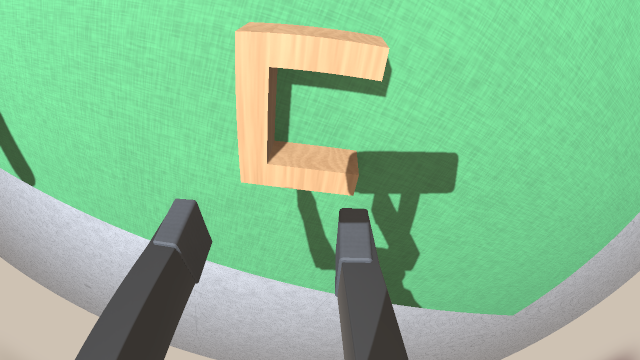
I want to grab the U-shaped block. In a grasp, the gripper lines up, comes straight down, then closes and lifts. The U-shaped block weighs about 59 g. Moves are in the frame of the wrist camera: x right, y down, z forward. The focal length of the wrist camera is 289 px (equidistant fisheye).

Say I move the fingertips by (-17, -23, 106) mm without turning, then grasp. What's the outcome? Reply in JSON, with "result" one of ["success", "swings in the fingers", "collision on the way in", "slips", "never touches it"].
{"result": "collision on the way in"}

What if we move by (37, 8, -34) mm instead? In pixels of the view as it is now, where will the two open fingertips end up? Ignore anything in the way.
(300, 279) and (486, 276)

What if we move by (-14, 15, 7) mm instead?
(182, 255) and (297, 266)

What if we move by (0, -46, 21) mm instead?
(225, 108) and (334, 110)

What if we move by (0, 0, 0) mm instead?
(204, 222) and (335, 231)

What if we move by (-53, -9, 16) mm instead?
(119, 193) and (204, 199)

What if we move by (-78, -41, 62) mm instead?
(136, 139) and (197, 139)

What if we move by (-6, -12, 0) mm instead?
(191, 189) and (320, 196)
